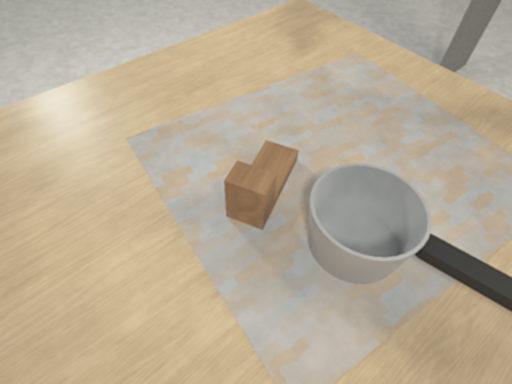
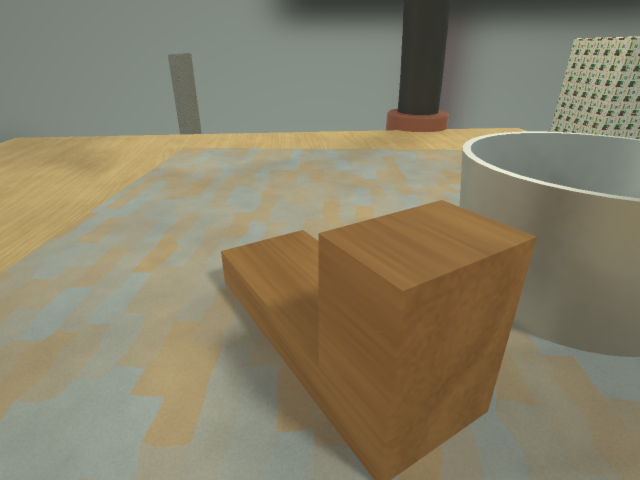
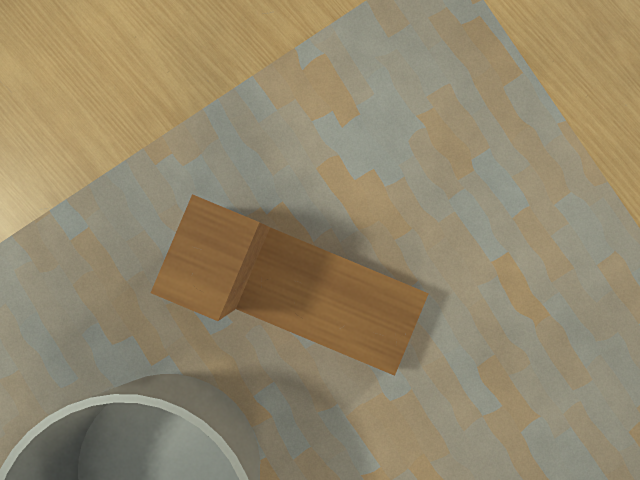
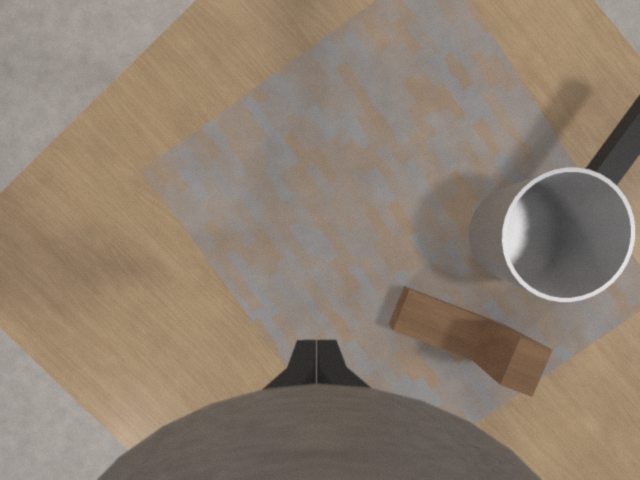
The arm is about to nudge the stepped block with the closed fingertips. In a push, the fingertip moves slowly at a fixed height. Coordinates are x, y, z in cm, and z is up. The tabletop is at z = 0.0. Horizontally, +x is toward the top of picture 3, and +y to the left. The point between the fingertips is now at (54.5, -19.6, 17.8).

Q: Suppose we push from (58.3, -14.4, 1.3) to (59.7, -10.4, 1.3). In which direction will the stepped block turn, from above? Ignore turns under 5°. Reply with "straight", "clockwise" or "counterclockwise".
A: straight
